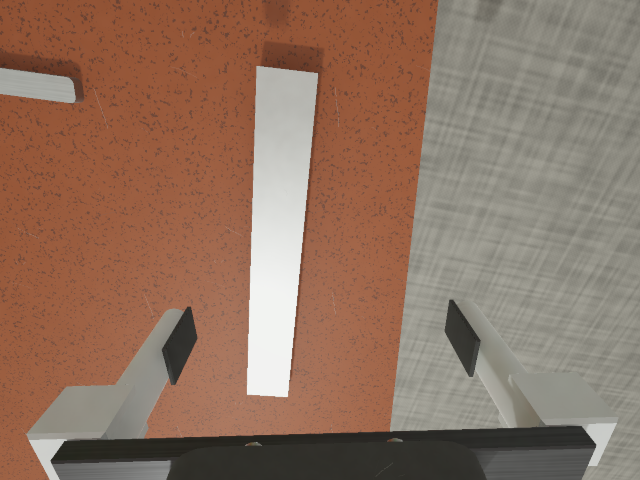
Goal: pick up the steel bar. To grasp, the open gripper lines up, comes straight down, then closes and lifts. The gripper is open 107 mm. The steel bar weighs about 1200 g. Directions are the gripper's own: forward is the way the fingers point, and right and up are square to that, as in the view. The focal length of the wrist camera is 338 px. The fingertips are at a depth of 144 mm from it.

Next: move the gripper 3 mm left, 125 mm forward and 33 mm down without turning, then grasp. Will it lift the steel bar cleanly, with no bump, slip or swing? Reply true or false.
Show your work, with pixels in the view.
Open fingertips: (248, 259) and (381, 255)
Their height above the table: 3 mm
Way in: clear.
The fingers overlap it by 11 mm from their tips.
Width at the pads: 37 mm
Once gripped, the pads press on it head-on.
Weight: about 1200 g
Center of mass: (276, 262), 1 mm horizontally from the middle of where it's gripped
The pads can hold that.
Answer: true
